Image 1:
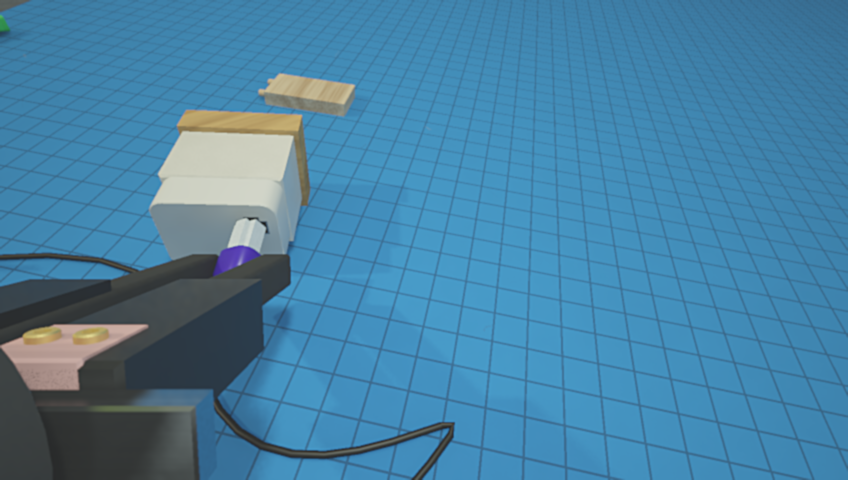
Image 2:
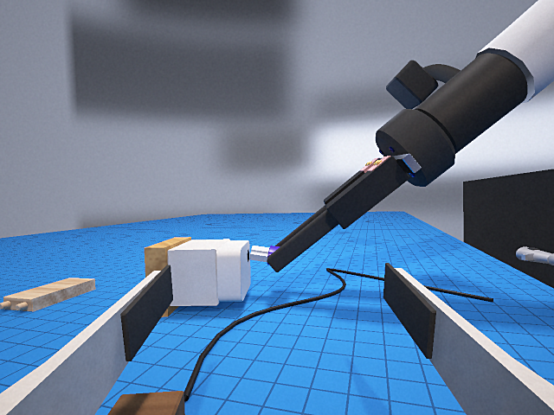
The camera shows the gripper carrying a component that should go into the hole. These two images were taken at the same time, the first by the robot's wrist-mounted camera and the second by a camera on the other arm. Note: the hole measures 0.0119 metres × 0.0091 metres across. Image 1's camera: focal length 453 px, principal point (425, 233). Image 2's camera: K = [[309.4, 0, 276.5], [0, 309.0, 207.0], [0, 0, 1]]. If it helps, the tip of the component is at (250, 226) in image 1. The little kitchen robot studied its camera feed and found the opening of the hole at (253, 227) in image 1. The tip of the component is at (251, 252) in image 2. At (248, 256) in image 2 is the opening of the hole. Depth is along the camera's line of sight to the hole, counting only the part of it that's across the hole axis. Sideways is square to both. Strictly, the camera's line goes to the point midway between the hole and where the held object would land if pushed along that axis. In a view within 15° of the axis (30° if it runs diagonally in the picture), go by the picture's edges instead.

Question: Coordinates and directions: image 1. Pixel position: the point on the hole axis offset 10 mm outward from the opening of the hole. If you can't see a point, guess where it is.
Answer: (248, 243)
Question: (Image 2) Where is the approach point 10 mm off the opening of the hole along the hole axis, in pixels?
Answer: (259, 256)
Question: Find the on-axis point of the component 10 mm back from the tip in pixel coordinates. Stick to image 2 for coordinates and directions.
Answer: (263, 254)
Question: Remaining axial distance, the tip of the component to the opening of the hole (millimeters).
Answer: 3 mm
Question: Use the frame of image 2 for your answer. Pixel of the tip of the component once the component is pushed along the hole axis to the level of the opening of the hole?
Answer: (248, 252)
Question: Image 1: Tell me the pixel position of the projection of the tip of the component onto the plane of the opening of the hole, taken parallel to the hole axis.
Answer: (251, 221)
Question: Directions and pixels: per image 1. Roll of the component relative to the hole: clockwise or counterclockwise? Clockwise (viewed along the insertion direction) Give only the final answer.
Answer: counterclockwise
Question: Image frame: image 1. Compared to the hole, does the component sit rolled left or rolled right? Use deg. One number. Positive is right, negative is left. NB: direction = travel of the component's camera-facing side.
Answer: -29
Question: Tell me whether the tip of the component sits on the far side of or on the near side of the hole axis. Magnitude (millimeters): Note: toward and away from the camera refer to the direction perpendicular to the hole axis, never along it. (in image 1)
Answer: 3 mm to the near side
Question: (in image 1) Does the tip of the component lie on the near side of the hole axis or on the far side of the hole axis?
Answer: near side
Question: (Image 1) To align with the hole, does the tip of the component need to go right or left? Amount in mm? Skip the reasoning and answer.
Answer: 1 mm right
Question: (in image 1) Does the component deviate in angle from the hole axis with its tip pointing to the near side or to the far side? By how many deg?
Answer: 10 degrees to the near side
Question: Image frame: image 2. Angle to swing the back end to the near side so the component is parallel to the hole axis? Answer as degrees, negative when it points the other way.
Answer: -2
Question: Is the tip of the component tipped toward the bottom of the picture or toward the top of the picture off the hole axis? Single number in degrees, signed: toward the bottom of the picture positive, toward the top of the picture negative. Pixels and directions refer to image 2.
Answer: -10
